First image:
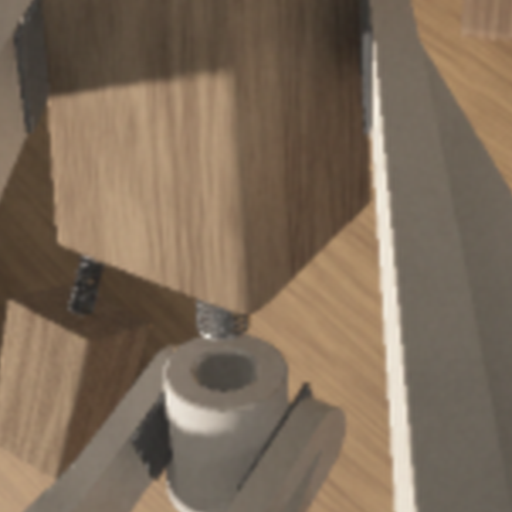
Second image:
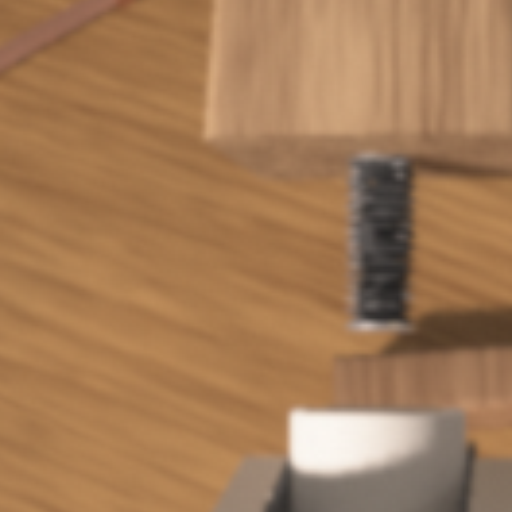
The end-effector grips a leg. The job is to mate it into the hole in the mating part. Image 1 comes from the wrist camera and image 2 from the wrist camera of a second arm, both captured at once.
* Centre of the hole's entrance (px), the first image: (225, 368)
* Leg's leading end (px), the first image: (224, 325)
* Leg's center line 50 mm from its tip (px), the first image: (204, 10)
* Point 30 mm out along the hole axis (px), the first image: (213, 201)
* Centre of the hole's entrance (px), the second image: (377, 409)
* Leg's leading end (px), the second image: (381, 329)
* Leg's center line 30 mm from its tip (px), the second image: (383, 58)
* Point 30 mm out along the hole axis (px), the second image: (379, 134)
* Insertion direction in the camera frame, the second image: [0.00, 1.00, 0.01]
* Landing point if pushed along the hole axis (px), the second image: (381, 409)
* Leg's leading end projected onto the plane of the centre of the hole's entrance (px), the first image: (227, 369)
